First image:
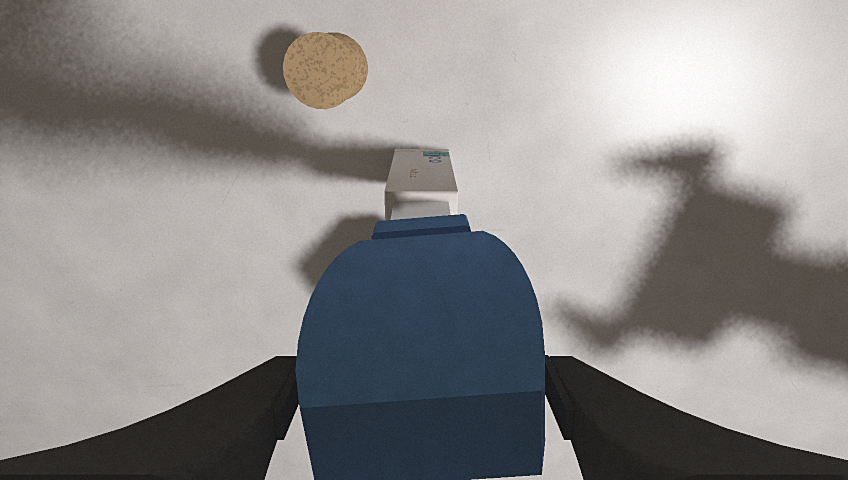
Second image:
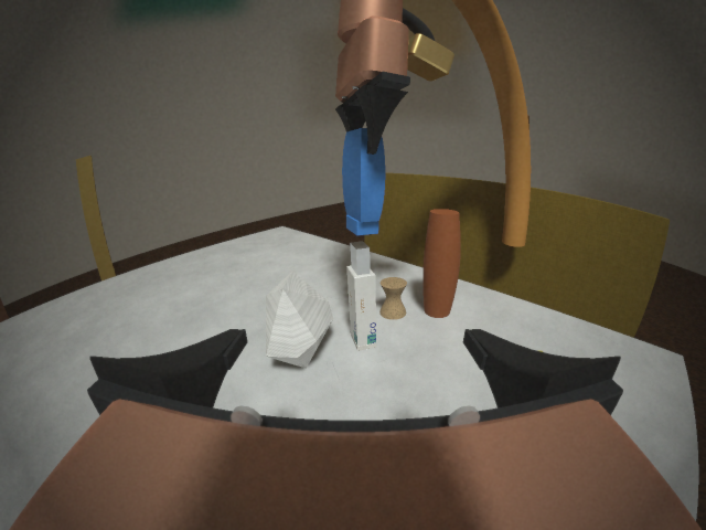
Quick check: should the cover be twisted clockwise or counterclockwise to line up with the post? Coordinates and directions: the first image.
clockwise
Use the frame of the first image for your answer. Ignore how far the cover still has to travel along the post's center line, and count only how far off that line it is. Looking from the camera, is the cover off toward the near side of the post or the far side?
Near side
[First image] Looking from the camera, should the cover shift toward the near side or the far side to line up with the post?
Far side
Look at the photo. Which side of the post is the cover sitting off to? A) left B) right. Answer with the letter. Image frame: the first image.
B
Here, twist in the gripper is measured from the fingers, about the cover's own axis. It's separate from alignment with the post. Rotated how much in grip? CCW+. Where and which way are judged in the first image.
+5°
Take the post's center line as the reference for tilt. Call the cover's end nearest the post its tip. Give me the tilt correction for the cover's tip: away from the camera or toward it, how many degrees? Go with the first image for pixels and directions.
Toward the camera, 3°
